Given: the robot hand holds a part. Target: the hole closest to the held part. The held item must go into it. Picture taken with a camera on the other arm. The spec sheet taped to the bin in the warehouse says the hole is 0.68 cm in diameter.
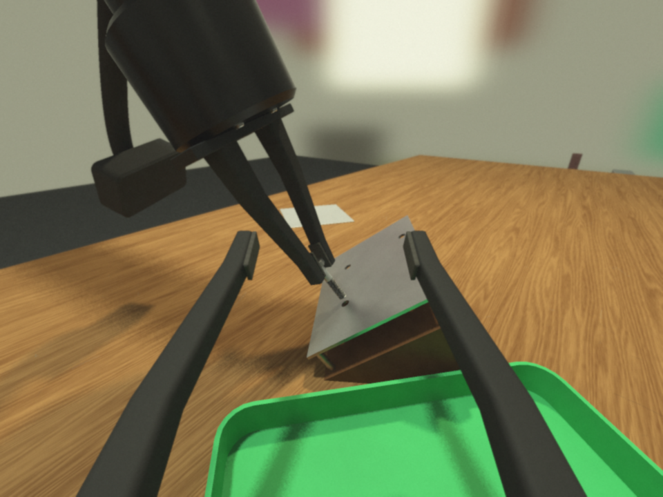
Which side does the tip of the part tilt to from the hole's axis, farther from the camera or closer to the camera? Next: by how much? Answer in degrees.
0°
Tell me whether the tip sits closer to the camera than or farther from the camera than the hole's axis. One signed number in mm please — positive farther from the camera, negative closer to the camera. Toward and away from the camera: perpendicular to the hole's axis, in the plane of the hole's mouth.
4.1
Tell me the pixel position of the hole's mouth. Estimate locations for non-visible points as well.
[345, 303]
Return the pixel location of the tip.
[342, 296]
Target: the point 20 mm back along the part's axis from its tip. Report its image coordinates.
[327, 277]
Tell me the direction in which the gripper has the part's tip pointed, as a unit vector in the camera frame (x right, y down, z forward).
[0.57, 0.76, 0.30]
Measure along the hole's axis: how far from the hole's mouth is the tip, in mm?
3.2 mm
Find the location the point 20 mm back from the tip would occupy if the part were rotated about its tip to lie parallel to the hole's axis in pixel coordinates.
[327, 277]
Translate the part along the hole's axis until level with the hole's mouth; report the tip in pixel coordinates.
[345, 300]
